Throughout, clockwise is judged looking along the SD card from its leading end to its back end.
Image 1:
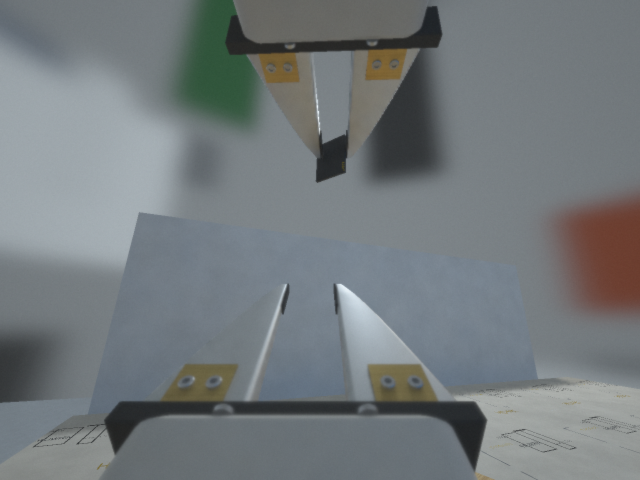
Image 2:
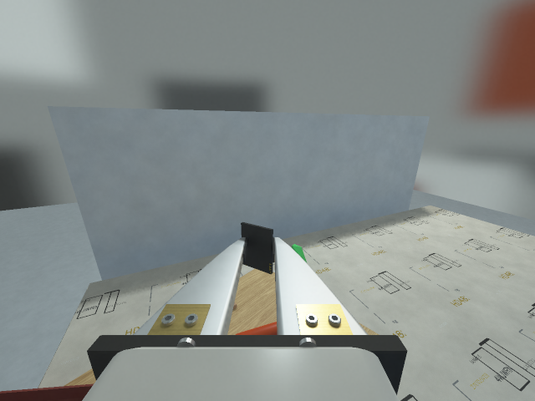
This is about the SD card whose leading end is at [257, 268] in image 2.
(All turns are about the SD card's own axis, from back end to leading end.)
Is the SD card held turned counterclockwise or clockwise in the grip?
counterclockwise
